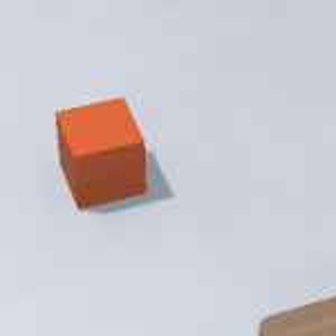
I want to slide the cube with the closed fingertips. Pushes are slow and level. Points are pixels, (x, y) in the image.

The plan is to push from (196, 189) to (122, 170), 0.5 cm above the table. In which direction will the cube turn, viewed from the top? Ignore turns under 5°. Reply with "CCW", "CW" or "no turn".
CW
